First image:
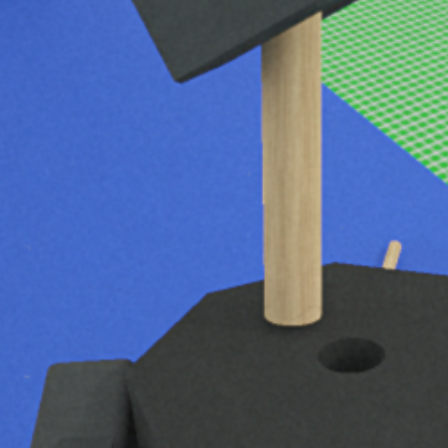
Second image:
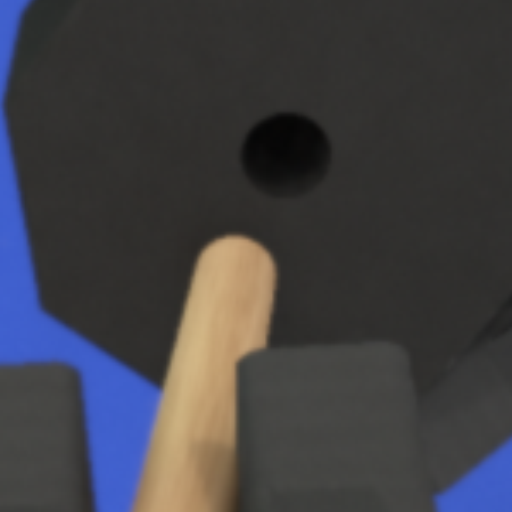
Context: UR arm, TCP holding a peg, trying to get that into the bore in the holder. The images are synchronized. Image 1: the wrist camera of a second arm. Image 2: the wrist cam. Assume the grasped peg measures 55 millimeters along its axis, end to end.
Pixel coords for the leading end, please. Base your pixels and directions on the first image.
[292, 314]

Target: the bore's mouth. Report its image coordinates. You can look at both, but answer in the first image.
[351, 355]

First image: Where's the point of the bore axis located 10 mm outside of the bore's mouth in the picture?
[346, 261]

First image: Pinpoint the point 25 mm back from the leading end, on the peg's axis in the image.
[291, 72]

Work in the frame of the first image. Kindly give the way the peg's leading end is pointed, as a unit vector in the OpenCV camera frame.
[0.00, 0.97, 0.24]

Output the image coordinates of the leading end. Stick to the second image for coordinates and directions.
[235, 274]

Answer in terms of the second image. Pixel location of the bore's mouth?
[286, 155]

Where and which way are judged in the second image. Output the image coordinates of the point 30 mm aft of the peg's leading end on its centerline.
[193, 477]

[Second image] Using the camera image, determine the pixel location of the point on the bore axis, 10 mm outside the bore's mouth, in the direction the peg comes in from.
[300, 202]

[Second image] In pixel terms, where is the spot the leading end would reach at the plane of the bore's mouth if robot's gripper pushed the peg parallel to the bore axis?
[235, 271]

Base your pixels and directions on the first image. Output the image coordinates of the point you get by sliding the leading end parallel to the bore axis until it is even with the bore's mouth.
[293, 319]

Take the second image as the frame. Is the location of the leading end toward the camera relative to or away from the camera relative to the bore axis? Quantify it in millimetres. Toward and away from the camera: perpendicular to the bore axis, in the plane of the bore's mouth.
away, 8 mm

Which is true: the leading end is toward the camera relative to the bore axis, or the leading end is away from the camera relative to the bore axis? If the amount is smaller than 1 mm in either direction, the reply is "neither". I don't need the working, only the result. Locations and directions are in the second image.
away

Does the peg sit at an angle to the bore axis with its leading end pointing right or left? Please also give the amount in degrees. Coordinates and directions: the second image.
right, 9°

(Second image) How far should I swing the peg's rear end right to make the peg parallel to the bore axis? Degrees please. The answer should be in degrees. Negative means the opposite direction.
9
